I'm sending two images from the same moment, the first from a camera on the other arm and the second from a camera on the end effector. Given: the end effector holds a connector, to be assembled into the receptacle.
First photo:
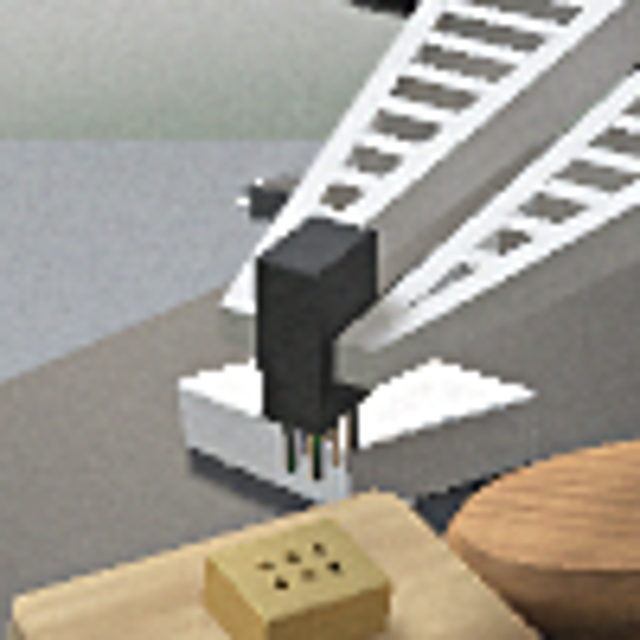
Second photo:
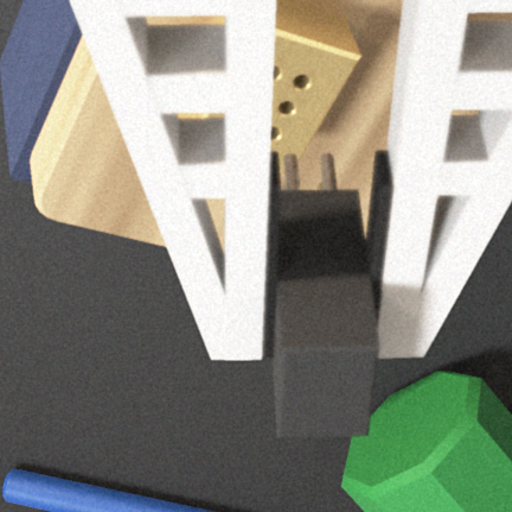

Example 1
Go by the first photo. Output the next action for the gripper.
Tilt the connector's back end 8° to the right and 3° nearer to the camera, pivoting on its tip. Turn it 25° clockwise, as seen from its back end. Move the connector 1 mm to the left and 1 mm nearer to the camera. Then guide it straight in.
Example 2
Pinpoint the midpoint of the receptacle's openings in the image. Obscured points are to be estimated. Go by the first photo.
(300, 565)
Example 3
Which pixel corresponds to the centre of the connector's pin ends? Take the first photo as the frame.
(322, 458)
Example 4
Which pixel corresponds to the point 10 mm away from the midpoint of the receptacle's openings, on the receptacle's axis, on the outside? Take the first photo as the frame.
(309, 495)
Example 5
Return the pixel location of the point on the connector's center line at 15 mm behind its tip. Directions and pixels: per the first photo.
(318, 341)
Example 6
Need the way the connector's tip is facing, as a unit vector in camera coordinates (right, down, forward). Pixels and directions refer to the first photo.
[0.04, 0.94, 0.34]
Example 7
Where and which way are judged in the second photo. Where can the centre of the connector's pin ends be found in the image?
(306, 186)
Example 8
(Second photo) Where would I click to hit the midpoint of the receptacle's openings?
(272, 104)
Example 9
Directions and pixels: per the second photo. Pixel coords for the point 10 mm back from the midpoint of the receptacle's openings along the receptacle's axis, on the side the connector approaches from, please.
(291, 163)
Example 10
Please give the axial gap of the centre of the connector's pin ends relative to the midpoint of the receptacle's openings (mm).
15 mm
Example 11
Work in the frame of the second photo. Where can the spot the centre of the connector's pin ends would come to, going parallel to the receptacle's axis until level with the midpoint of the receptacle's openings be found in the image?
(277, 97)
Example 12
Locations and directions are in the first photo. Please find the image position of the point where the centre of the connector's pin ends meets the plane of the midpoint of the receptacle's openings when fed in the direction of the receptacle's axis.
(308, 563)
